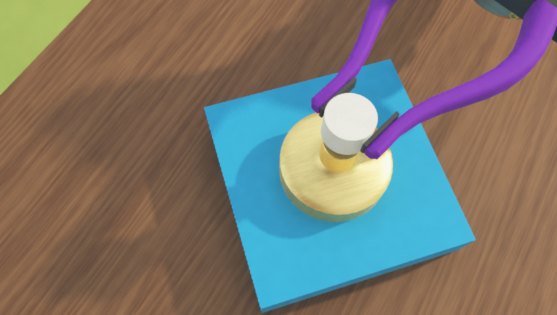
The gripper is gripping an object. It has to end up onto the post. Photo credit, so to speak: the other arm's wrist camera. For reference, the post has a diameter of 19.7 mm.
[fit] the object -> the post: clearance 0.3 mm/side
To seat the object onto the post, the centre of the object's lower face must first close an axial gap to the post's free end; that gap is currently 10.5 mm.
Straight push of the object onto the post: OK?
Yes. It's lined up and straight, so slide it straight on.

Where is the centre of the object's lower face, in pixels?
(345, 132)

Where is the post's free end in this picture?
(342, 141)

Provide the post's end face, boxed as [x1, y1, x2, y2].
[322, 123, 362, 159]

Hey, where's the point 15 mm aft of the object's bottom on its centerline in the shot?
(350, 117)

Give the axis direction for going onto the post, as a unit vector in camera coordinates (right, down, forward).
[-0.02, 0.38, 0.92]

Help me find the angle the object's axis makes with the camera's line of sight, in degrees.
28°

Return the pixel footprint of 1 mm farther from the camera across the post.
1.8

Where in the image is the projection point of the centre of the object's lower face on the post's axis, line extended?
(345, 132)

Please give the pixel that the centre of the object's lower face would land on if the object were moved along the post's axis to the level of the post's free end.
(342, 141)

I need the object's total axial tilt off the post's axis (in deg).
0°
